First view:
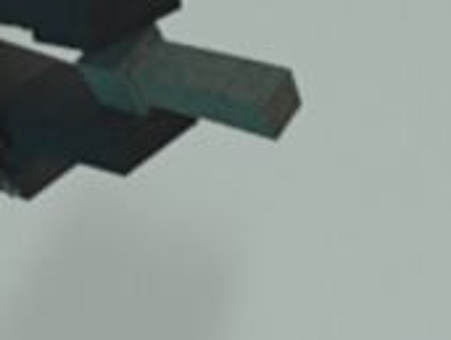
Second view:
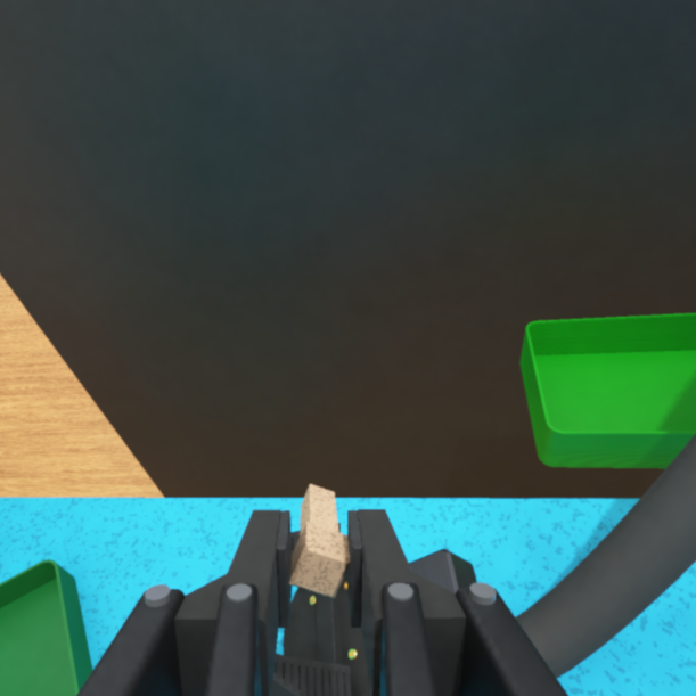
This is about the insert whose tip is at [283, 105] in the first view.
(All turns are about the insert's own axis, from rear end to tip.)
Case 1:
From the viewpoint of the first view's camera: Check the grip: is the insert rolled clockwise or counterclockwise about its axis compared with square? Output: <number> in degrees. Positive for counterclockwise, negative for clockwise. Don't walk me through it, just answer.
21.7
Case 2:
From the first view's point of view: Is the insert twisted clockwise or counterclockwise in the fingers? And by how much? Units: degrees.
Counterclockwise, 21.7 degrees
